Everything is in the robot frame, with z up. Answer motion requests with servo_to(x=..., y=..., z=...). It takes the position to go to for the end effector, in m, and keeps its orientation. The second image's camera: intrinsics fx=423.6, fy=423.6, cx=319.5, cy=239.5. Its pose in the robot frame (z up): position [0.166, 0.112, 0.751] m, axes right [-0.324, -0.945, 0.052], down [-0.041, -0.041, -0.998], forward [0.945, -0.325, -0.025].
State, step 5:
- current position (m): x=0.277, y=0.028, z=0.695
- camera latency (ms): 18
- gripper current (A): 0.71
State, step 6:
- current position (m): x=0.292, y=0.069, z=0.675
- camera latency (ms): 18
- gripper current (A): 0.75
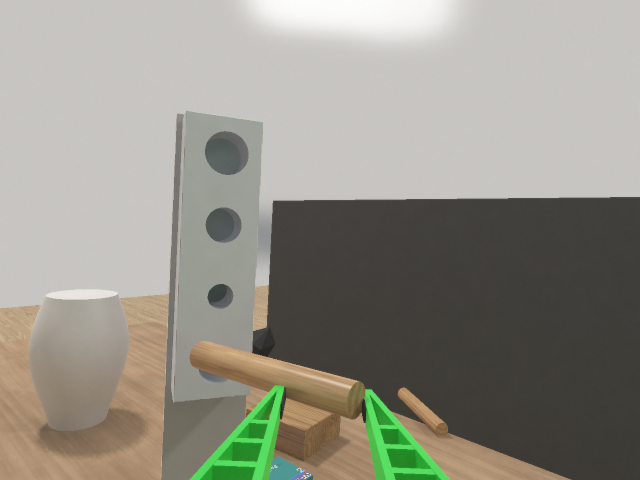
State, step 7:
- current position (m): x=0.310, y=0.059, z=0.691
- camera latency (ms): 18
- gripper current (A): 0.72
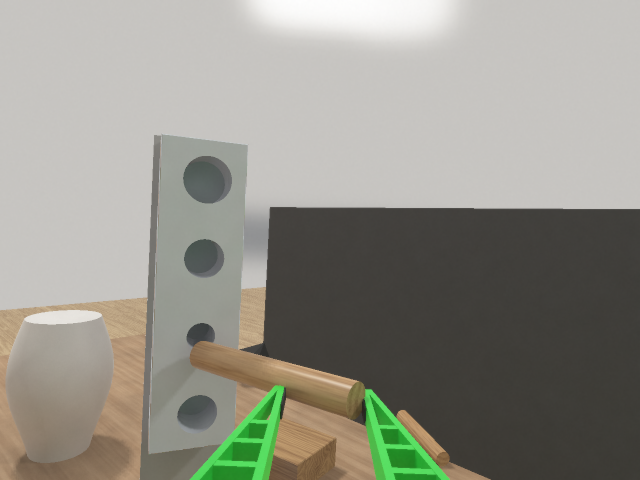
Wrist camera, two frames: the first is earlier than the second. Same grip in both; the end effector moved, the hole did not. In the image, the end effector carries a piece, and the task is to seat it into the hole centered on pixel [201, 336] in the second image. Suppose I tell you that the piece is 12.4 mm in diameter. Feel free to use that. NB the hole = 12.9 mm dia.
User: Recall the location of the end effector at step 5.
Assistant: x=0.277, y=0.028, z=0.695
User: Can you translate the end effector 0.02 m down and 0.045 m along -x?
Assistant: servo_to(x=0.265, y=0.059, z=0.671)
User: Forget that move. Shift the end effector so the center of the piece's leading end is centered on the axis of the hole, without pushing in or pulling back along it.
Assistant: servo_to(x=0.310, y=0.059, z=0.698)
